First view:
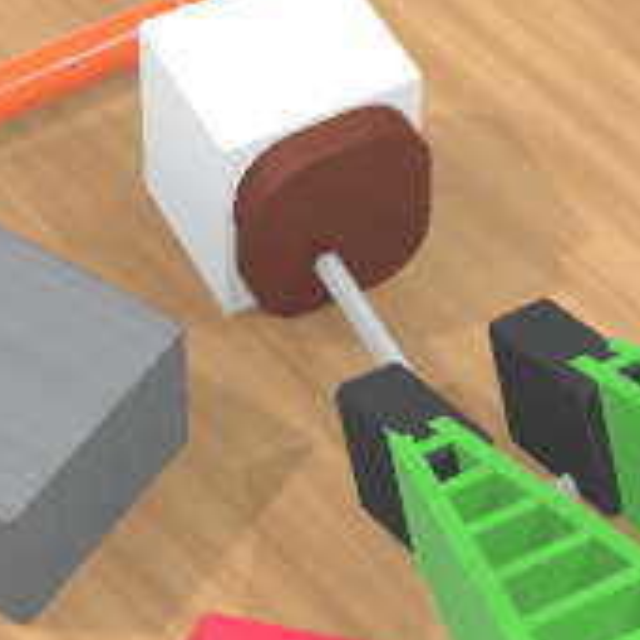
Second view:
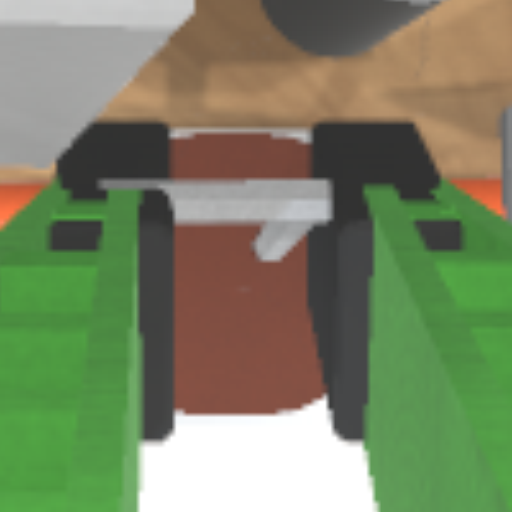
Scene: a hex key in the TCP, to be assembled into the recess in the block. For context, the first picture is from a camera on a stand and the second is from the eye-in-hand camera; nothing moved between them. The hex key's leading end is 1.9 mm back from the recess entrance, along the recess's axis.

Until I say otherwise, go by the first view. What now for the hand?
It's lined up and straight, so slide it straight in.
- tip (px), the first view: (325, 261)
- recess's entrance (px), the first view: (318, 251)
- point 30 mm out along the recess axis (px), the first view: (434, 424)
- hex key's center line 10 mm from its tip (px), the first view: (363, 317)
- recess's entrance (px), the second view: (268, 246)
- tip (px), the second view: (269, 245)
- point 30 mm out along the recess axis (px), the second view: (290, 219)
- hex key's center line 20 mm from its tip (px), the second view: (283, 228)
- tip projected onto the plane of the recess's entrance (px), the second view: (267, 247)
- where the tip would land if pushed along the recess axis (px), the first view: (318, 250)
